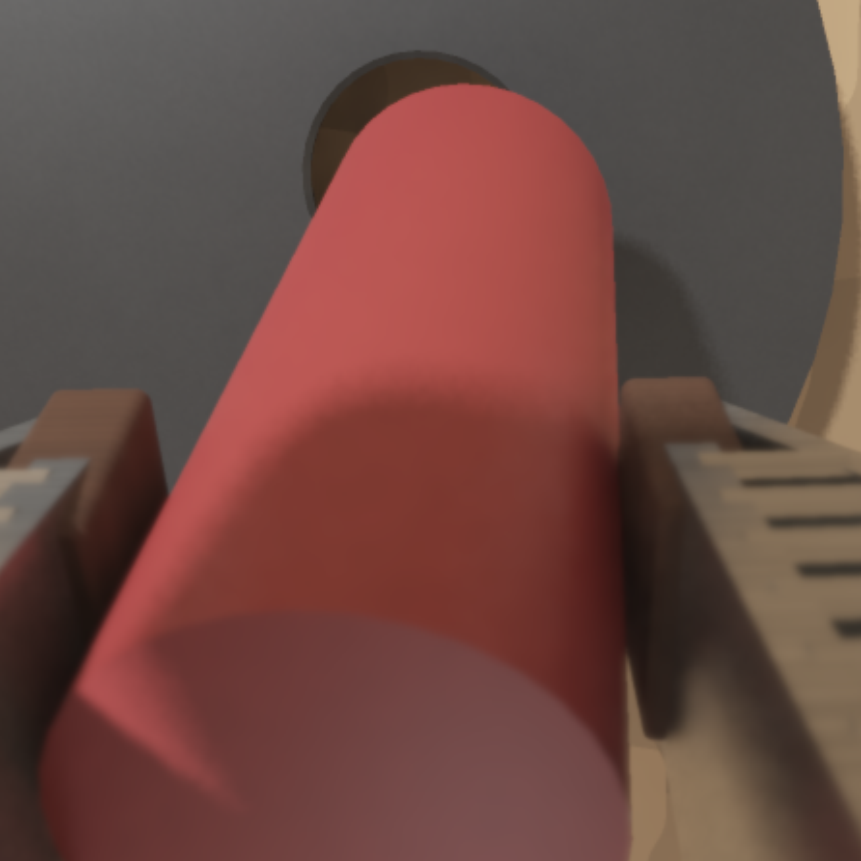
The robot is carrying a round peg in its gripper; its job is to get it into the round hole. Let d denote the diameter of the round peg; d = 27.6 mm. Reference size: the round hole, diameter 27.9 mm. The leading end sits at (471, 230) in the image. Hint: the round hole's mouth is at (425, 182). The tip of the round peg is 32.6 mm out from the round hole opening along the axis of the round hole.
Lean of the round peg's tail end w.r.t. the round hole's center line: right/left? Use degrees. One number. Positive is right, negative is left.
-6
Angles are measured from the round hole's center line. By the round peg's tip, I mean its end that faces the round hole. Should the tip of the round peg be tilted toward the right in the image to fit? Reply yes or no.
no
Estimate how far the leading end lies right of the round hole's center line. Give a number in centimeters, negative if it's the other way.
0.5
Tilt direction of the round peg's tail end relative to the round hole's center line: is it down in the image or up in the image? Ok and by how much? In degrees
down, 10°
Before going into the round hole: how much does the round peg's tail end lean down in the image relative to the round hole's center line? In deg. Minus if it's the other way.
10
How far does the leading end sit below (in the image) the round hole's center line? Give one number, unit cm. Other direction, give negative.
0.0
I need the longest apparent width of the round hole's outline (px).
239 px
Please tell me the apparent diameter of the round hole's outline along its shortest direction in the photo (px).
227 px
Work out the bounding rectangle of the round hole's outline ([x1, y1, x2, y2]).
[309, 59, 538, 295]
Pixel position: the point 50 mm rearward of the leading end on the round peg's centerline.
(408, 518)
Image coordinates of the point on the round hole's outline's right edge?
(539, 180)
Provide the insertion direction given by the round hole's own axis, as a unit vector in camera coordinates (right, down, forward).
[-0.08, -0.44, 0.89]
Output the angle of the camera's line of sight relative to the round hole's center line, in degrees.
9°
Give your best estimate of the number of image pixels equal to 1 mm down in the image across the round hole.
8.5
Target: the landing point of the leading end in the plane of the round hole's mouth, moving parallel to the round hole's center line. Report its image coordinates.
(467, 178)
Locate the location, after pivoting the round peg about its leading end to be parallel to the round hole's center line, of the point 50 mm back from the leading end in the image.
(486, 389)
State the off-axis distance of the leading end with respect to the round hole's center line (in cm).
0.5 cm
